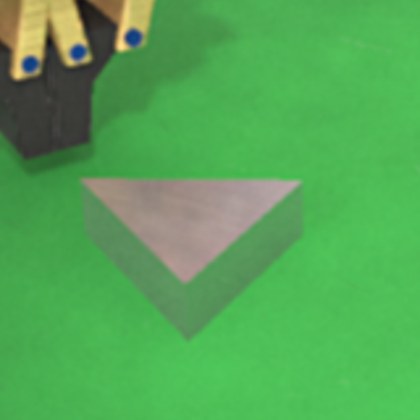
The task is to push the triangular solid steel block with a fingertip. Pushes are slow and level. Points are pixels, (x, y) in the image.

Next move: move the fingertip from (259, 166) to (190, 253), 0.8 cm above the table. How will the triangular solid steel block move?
It slides, and turns clockwise by about 45° (seen from above).
